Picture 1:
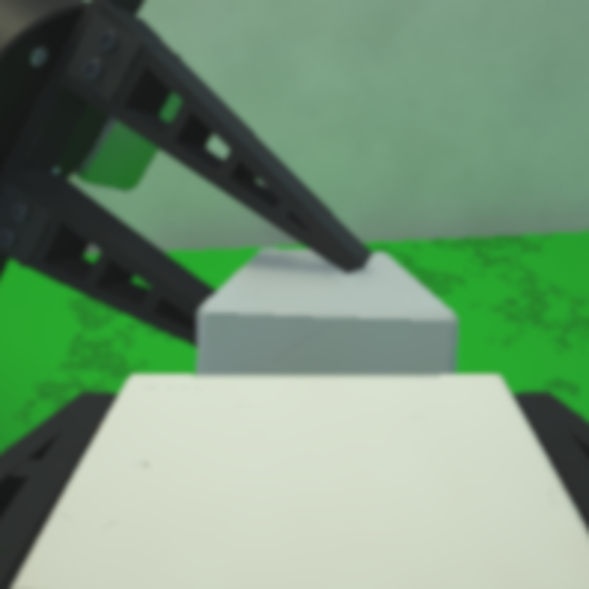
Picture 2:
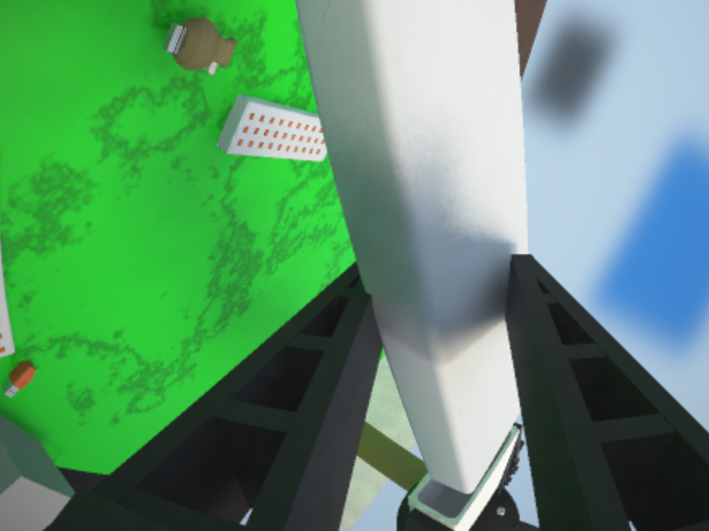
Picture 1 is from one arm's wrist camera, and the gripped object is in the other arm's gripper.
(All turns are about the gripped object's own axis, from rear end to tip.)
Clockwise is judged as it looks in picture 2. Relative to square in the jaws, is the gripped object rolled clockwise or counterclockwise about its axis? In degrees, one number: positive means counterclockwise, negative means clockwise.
-29

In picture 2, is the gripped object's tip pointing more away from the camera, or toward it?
away

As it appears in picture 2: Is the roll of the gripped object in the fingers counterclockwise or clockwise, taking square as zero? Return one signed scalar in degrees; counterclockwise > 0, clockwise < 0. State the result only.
-29
